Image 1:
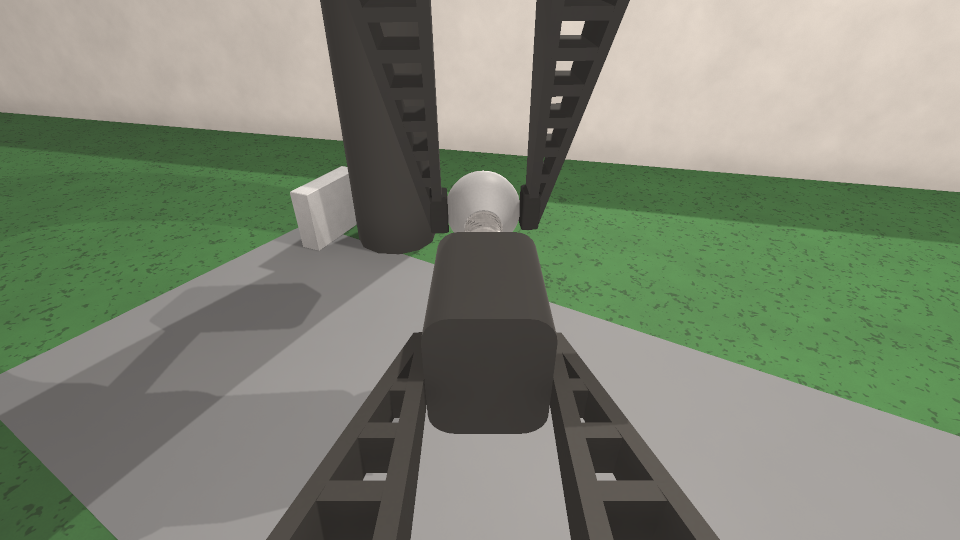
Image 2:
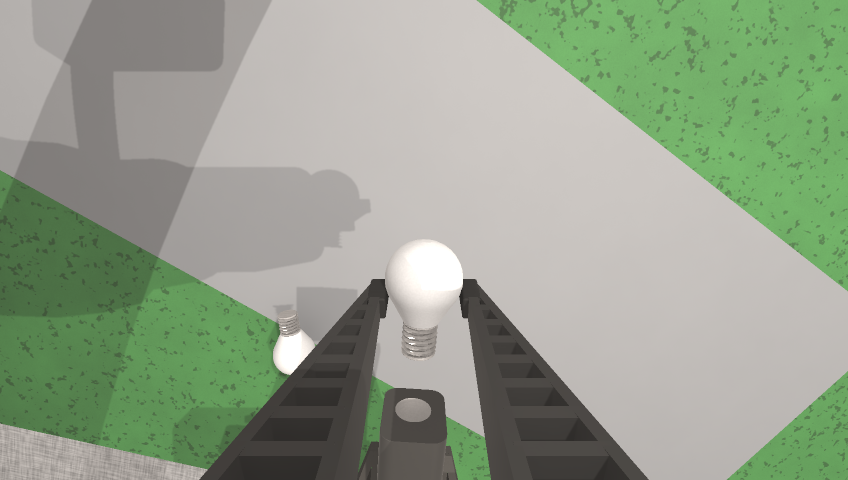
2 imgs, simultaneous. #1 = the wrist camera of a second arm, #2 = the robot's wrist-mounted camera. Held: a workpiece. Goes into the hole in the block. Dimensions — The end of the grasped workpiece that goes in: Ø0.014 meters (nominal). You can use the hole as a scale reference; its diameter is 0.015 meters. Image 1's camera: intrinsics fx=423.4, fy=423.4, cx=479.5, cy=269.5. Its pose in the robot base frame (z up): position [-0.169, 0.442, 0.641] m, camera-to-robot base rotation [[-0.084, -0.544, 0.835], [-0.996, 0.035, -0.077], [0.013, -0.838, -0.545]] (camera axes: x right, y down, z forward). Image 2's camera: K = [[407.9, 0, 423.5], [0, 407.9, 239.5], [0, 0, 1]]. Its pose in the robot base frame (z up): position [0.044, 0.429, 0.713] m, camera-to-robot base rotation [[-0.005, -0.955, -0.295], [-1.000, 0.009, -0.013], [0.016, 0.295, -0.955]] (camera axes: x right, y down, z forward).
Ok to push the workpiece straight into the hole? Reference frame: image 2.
Yes. It's lined up and straight, so slide it straight in.
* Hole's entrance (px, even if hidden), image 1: (484, 291)
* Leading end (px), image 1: (484, 246)
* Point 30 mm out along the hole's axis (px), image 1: (483, 241)
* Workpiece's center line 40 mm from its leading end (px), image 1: (482, 200)
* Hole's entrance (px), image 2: (413, 409)
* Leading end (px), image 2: (418, 352)
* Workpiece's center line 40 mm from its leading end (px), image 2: (425, 256)
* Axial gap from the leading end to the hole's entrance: 26.8 mm
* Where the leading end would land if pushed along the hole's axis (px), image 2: (413, 409)
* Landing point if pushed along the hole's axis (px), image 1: (484, 291)
